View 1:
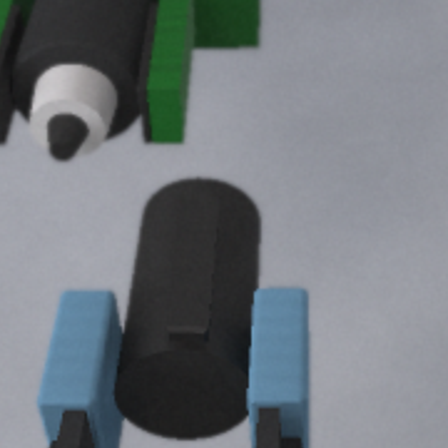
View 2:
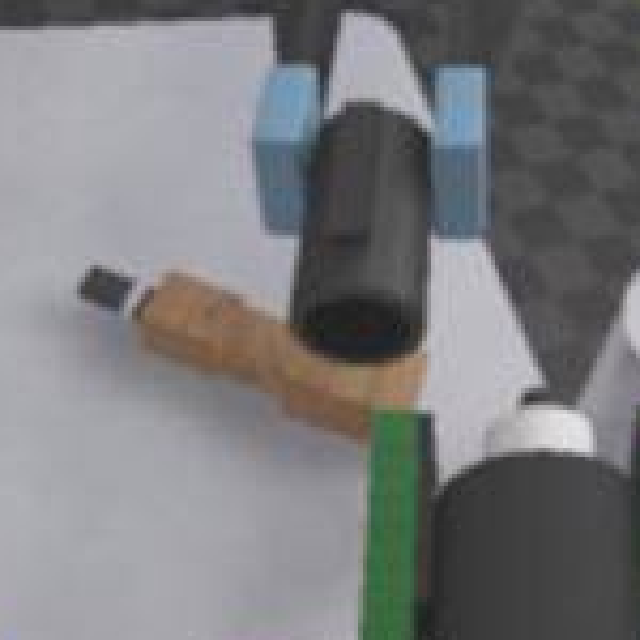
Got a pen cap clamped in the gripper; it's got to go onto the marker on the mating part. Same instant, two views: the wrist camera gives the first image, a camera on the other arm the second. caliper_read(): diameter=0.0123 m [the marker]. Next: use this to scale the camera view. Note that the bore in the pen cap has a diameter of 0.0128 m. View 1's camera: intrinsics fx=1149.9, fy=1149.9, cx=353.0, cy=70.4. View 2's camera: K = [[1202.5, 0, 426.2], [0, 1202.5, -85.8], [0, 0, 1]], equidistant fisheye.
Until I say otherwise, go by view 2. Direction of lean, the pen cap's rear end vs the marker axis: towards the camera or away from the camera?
Towards
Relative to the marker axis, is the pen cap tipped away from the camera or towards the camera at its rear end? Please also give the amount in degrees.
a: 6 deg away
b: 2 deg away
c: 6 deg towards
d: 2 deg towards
d
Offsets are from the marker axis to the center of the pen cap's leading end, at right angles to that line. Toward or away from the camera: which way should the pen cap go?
Toward the camera
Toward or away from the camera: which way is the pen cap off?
Away from the camera
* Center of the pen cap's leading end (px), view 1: (201, 220)
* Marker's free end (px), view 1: (61, 152)
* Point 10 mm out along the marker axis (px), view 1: (49, 201)
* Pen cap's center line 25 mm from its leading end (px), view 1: (187, 364)
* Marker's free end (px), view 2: (537, 396)
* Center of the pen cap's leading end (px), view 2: (356, 330)
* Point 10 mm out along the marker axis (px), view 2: (536, 324)
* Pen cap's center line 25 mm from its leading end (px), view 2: (371, 175)
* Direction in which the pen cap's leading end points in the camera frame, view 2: [-0.04, 0.56, -0.82]
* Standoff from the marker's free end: 11 mm
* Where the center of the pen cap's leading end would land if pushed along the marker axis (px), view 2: (347, 408)
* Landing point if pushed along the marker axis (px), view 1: (207, 166)
